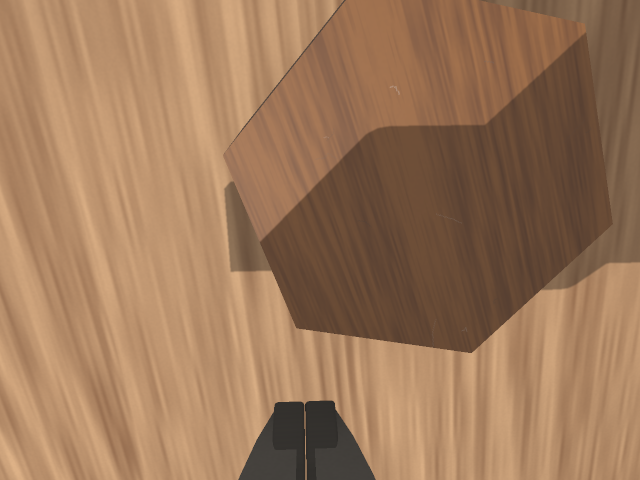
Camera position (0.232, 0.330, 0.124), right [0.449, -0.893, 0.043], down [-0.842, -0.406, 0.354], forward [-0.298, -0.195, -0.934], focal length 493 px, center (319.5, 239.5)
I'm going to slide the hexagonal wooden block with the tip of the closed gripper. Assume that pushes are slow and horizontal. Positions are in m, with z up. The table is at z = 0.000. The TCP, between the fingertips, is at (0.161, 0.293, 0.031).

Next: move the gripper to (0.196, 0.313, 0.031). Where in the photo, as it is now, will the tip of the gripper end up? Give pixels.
(293, 262)

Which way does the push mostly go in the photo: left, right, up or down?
up

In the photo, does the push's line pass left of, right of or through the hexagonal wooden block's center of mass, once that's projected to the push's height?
Left of it

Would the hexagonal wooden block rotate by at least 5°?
Yes

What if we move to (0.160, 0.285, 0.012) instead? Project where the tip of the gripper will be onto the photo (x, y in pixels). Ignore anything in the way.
(329, 383)

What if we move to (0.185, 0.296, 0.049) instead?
(349, 382)
